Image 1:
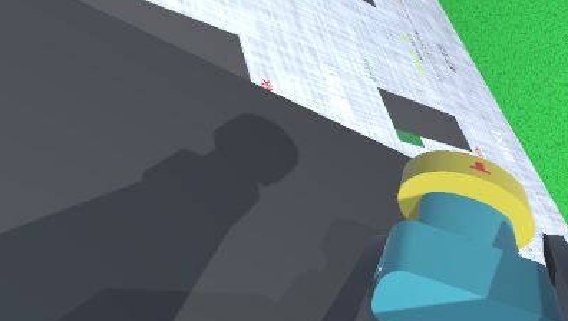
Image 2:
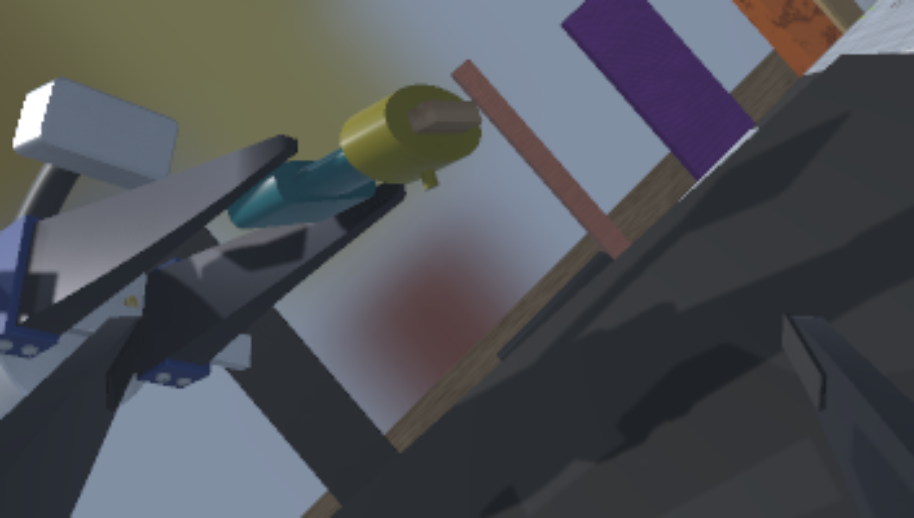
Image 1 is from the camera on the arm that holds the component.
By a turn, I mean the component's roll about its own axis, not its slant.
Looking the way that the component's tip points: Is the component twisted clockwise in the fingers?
yes
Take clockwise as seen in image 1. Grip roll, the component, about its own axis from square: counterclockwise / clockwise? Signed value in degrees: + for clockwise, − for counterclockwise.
+21
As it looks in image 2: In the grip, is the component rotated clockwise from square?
no
